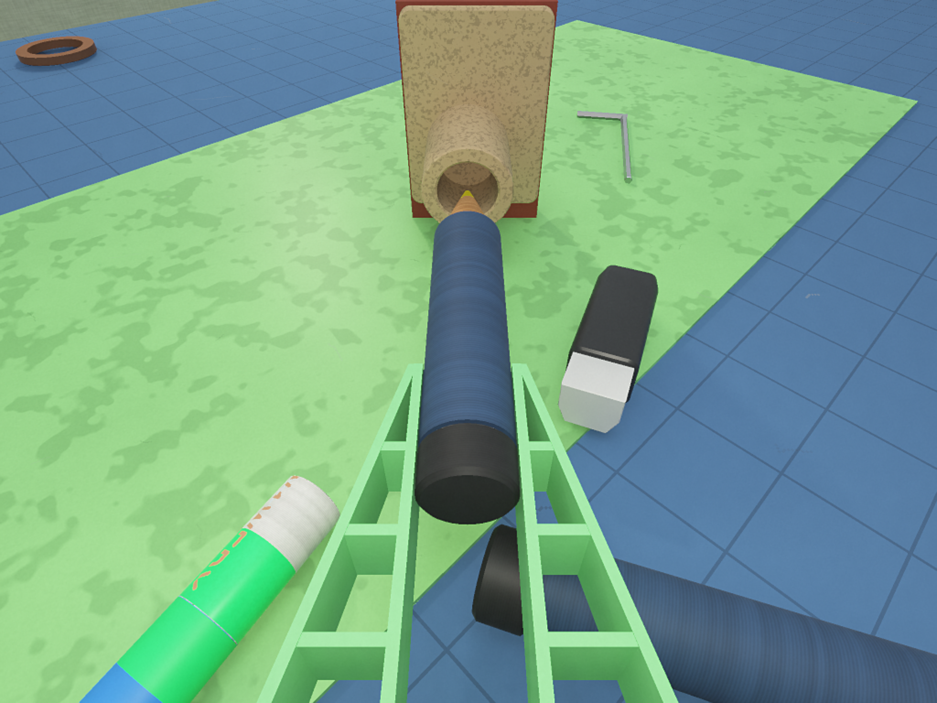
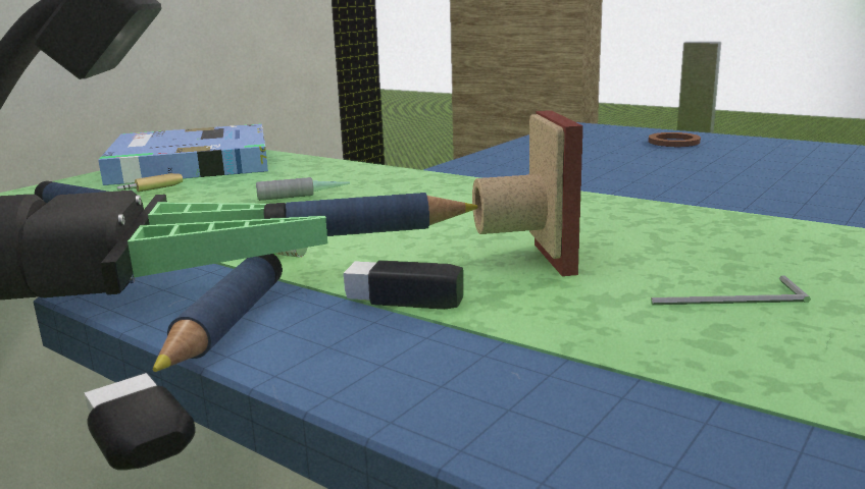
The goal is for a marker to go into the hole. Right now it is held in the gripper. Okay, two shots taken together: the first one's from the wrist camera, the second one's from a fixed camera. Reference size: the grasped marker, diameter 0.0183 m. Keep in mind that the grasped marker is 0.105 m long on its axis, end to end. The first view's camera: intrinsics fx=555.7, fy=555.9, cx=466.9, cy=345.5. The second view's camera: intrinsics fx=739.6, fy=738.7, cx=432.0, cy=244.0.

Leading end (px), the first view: (467, 193)
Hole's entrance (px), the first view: (467, 192)
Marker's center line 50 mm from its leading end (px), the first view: (467, 296)
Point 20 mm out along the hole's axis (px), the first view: (467, 228)
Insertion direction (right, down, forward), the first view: [0.00, -0.70, 0.72]
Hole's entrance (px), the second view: (477, 206)
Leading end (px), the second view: (477, 206)
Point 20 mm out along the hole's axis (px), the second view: (438, 209)
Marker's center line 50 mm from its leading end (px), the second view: (378, 214)
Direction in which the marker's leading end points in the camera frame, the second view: [0.99, -0.08, 0.13]
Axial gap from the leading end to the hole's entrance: 0.1 mm
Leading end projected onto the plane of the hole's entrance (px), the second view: (477, 206)
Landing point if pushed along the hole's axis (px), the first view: (467, 192)
